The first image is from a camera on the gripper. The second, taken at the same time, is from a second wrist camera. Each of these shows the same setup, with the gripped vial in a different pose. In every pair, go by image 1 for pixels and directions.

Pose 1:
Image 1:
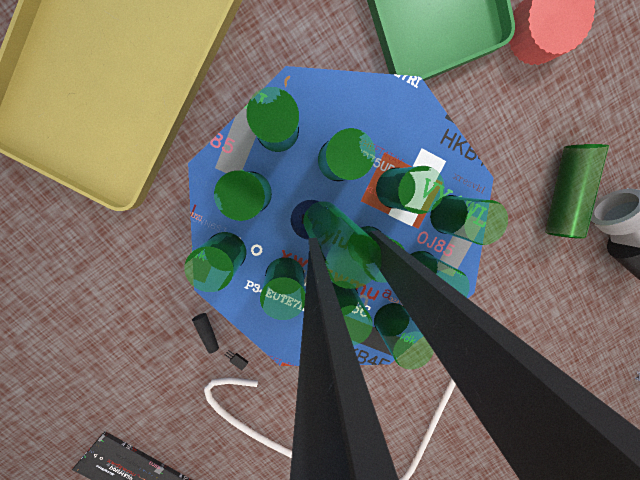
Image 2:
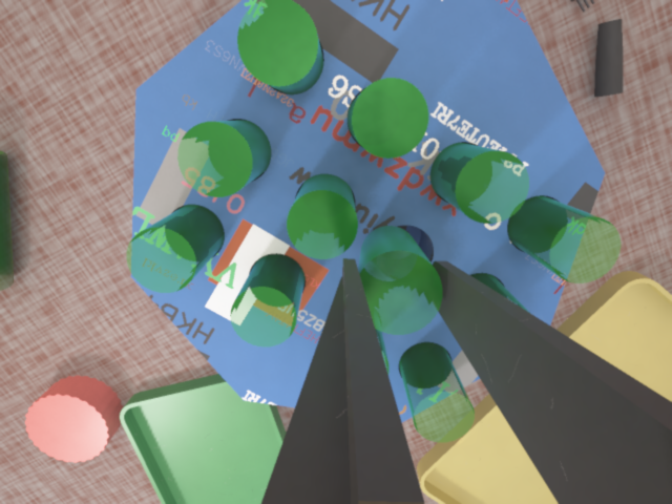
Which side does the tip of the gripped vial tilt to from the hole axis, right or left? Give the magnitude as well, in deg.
5.6° left
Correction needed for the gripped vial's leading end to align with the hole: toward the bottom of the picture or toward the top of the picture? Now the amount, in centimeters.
0.03 cm down
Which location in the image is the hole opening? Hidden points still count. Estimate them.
(310, 220)
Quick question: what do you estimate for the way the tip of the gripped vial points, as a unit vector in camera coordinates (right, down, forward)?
[-0.18, -0.33, 0.93]

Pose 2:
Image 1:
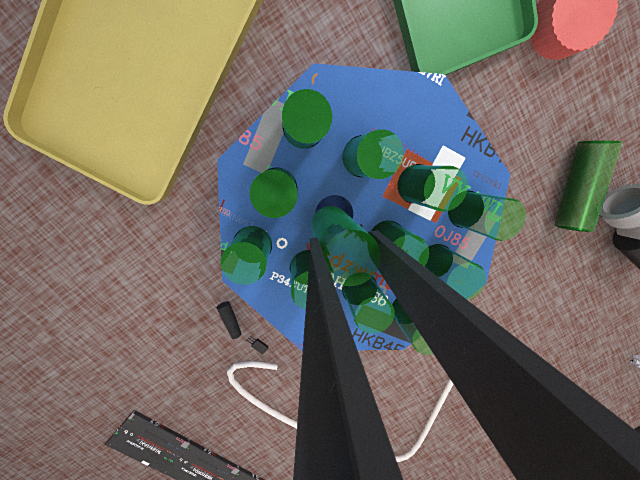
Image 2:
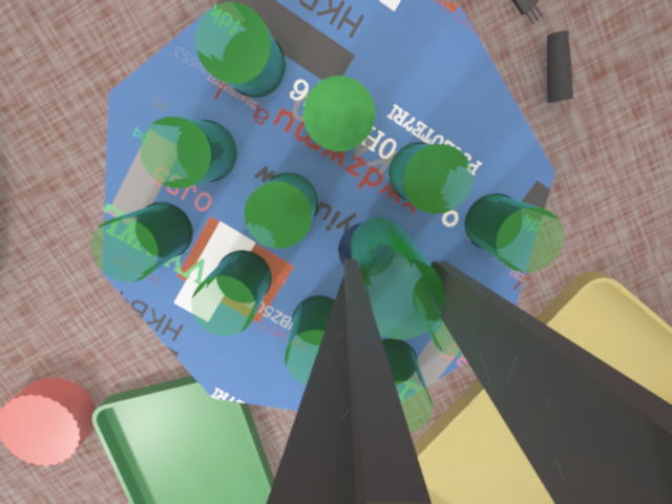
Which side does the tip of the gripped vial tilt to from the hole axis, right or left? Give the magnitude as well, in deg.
0.0°
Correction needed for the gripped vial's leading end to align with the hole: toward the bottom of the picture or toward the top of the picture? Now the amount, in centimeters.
0.54 cm up
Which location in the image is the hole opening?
(334, 214)
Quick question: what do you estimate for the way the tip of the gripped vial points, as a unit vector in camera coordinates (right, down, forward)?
[-0.08, -0.26, 0.96]

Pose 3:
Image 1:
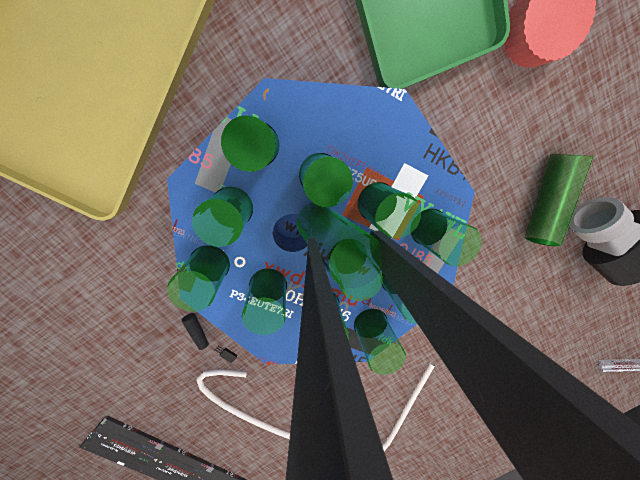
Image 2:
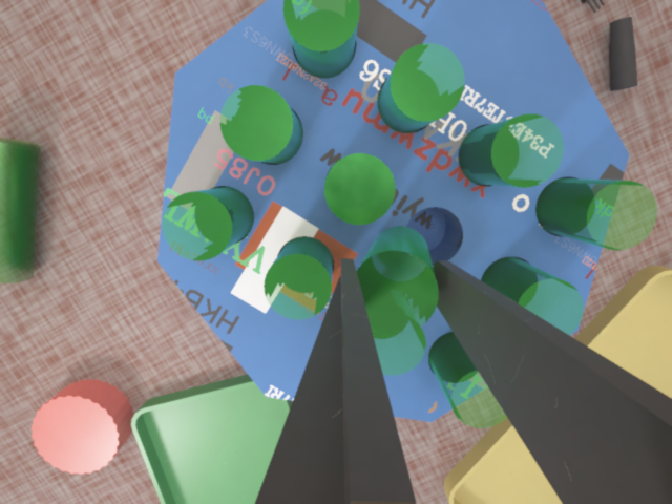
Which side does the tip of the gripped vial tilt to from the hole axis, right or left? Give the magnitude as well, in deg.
9.9° left
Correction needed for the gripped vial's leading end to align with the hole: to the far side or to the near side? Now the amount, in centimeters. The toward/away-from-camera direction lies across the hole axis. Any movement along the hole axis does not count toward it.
0.68 cm to the far side
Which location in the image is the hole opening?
(292, 233)
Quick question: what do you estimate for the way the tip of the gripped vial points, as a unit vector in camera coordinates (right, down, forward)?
[-0.26, -0.31, 0.91]
